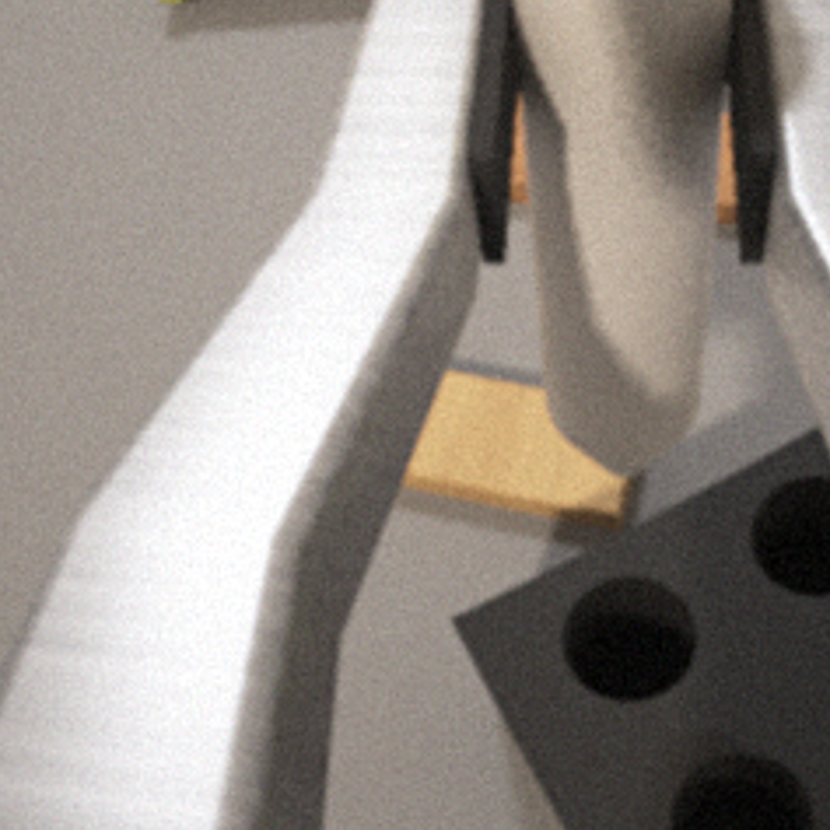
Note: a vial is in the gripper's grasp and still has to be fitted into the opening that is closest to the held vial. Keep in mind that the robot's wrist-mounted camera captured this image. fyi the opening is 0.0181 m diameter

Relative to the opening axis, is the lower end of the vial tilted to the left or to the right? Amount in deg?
Left, 3.9°
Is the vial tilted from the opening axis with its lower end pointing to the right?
No
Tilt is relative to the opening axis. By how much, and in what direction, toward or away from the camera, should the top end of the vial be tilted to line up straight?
5.8° toward the camera
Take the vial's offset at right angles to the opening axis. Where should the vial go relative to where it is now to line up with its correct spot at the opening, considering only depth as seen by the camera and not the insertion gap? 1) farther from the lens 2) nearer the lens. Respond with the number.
2
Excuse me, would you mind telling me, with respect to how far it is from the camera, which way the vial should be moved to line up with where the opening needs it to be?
Nearer the camera
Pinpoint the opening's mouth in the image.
(629, 638)
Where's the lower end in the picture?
(622, 462)
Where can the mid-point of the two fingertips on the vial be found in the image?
(622, 4)
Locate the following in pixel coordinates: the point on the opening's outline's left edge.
(562, 648)
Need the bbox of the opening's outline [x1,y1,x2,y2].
[562, 576, 697, 701]
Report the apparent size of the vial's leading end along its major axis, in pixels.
36 px
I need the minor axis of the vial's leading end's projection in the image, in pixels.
30 px
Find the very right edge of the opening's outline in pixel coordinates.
(697, 627)
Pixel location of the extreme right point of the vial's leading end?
(640, 460)
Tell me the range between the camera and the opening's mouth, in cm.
18.2 cm
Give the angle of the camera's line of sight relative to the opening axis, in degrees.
15.6°
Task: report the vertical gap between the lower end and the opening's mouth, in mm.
38.3 mm
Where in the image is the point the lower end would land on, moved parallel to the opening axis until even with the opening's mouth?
(637, 569)
